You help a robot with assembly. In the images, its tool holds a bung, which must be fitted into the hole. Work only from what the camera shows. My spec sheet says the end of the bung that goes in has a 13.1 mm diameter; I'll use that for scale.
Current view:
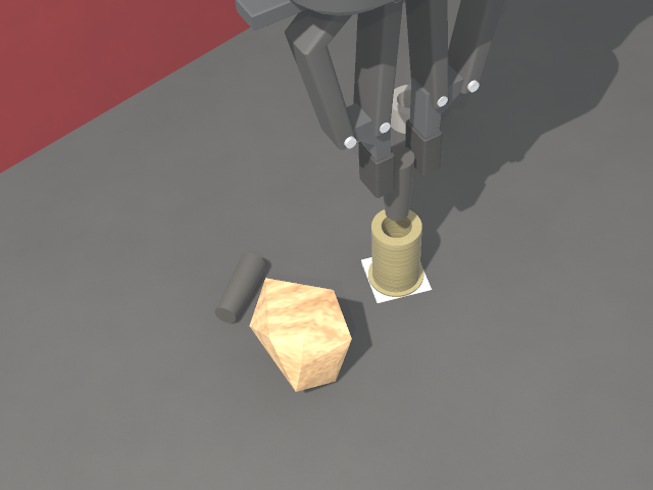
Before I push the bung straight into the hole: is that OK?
Yes. It's lined up and straight, so guide it straight in.
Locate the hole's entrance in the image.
(396, 226)
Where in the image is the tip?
(396, 211)
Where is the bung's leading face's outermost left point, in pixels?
(385, 211)
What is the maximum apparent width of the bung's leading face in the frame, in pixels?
24
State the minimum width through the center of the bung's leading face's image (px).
18
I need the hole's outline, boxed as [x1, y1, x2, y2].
[381, 214, 412, 237]
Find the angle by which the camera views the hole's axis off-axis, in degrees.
40
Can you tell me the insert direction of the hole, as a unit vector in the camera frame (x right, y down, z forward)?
[0.05, 0.62, 0.78]
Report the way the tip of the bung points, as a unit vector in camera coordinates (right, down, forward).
[0.05, 0.63, 0.78]
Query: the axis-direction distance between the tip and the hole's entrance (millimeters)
10.3
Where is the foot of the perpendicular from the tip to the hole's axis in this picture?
(396, 211)
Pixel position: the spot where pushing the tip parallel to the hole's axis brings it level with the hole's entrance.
(396, 226)
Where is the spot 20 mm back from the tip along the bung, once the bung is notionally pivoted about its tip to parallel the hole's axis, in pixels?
(397, 181)
